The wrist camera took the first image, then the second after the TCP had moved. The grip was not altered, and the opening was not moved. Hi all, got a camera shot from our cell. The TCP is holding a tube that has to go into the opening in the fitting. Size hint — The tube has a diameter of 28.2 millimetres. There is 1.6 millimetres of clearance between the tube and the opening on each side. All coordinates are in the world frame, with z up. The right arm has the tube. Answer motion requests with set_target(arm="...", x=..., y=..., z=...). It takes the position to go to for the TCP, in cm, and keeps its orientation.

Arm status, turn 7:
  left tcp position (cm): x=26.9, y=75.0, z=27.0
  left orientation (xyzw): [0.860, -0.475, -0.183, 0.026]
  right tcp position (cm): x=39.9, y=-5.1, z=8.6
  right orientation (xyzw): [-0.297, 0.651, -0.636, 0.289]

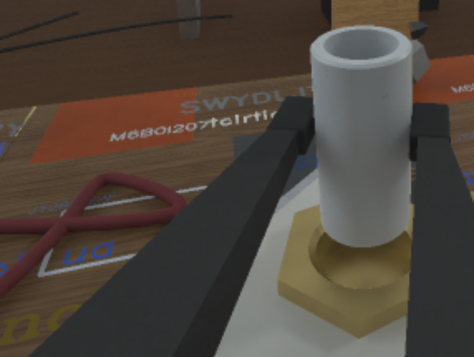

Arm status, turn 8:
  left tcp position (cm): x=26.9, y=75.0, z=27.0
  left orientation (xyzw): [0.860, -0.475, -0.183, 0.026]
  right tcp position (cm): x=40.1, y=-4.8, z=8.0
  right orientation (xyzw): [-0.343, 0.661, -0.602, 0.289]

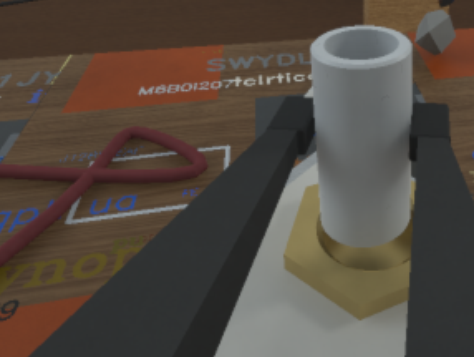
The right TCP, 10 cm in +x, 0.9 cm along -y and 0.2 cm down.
set_target(arm="right", x=50.1, y=-5.7, z=7.8)
